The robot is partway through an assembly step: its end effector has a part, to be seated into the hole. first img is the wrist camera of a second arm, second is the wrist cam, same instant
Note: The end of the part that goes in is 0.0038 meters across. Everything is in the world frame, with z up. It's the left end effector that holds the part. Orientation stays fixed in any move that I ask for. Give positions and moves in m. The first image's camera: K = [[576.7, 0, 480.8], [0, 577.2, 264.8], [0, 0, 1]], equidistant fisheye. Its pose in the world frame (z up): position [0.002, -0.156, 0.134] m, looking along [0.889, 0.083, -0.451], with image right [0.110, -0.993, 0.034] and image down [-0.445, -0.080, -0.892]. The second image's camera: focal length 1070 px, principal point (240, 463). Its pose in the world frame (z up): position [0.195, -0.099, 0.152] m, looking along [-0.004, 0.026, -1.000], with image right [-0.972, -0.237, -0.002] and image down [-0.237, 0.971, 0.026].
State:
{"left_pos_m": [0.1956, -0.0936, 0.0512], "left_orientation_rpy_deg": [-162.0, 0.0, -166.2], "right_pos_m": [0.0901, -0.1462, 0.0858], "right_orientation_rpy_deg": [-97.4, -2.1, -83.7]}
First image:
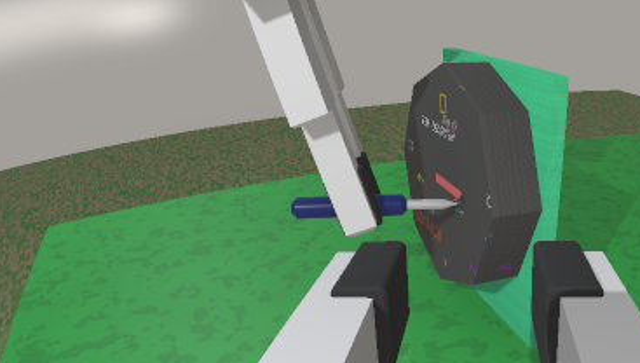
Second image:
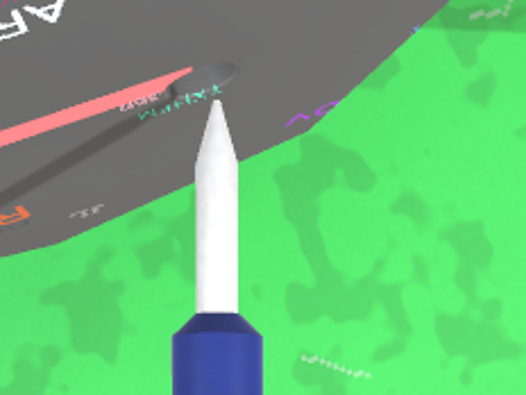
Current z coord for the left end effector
0.0512 m

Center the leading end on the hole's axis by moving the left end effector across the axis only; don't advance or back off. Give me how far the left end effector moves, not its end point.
[0.0005, 0.0003, -0.0008]

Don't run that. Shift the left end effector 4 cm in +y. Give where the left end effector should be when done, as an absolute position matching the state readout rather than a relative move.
[0.1956, -0.0536, 0.0512]
